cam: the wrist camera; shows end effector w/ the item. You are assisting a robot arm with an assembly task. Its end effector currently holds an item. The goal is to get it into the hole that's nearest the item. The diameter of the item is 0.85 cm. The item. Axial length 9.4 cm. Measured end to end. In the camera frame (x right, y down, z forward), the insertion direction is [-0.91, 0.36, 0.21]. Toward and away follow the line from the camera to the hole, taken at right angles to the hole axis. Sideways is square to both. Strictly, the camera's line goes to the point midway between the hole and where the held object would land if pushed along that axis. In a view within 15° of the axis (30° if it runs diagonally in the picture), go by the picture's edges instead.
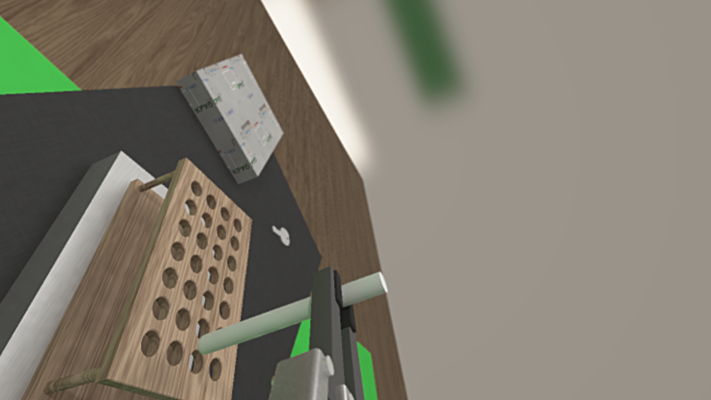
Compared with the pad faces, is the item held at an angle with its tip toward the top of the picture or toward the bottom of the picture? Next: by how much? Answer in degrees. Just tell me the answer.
down, 1 degree
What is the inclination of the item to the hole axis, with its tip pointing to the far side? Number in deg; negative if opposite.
-2
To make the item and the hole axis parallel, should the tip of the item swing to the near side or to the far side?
far side
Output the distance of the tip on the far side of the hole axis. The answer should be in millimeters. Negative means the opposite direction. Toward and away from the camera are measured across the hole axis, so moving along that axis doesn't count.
-1.6
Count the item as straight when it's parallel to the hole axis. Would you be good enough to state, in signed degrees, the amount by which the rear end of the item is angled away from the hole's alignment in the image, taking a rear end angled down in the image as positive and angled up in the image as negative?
-3°
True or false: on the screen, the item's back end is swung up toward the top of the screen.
True
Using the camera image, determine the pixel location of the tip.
(199,346)
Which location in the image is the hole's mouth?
(175,353)
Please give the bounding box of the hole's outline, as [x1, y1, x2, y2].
[167, 340, 183, 365]
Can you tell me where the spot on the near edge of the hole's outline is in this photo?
(167,355)
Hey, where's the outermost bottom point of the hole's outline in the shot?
(176,365)
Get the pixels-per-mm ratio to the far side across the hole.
1.6
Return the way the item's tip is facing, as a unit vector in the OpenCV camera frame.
[-0.90, 0.39, 0.16]
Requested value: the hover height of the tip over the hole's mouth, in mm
15.5 mm
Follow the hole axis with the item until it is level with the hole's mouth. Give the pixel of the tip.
(173,354)
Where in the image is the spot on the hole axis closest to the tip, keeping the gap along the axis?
(202,345)
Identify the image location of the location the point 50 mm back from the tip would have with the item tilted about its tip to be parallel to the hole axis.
(292,320)
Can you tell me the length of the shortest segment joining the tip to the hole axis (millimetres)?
1.6 mm
